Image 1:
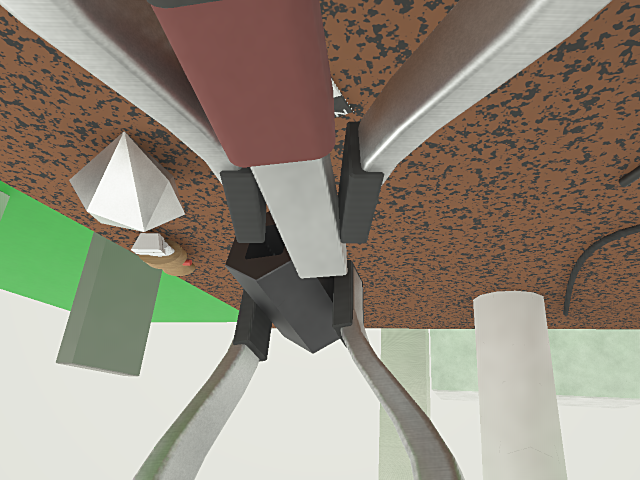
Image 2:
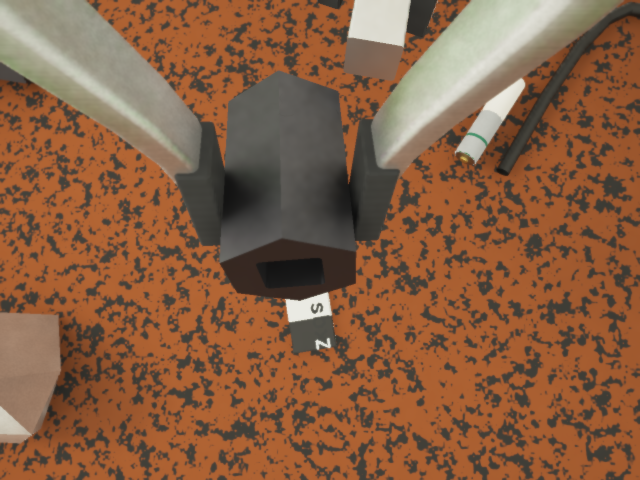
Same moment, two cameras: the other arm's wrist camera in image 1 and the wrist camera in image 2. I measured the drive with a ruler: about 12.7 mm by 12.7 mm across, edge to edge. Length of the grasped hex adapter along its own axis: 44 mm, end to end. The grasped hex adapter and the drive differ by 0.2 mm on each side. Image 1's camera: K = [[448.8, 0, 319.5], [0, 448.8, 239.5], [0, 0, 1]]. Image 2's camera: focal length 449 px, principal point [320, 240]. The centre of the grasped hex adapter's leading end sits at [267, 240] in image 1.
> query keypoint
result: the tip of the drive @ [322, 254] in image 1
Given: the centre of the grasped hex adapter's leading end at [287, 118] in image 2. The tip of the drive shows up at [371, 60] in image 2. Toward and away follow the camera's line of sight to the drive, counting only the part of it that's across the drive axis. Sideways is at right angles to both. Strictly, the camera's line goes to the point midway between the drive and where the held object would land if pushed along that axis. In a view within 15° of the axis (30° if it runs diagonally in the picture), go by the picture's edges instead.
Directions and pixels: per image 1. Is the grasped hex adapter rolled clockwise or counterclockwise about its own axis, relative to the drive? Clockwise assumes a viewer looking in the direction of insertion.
counterclockwise
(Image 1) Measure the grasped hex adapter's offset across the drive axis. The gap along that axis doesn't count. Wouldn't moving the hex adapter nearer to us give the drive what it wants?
Yes
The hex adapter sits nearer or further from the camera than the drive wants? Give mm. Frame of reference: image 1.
Further, 18.2 mm.
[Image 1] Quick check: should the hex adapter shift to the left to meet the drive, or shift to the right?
It should shift to the right.
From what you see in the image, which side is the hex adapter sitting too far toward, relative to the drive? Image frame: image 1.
The left
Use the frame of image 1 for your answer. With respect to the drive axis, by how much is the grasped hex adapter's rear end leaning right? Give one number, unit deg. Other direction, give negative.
7
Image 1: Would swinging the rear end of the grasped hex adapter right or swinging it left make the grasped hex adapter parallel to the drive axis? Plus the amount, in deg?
7° left
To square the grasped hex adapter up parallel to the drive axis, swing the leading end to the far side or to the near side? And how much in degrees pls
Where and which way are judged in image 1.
18° to the near side
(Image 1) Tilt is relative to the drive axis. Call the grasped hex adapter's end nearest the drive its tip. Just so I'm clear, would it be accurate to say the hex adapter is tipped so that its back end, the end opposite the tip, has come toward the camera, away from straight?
Yes
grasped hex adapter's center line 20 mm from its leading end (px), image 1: [294, 278]
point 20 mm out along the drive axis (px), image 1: [331, 284]
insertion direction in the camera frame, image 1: [-0.15, -0.48, -0.86]
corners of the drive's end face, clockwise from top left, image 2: [347, 36], [404, 46], [393, 81], [343, 72]
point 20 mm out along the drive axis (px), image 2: [358, 136]
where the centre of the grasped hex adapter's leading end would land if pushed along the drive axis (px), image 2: [296, 79]
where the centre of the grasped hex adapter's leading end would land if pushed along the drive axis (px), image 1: [257, 220]
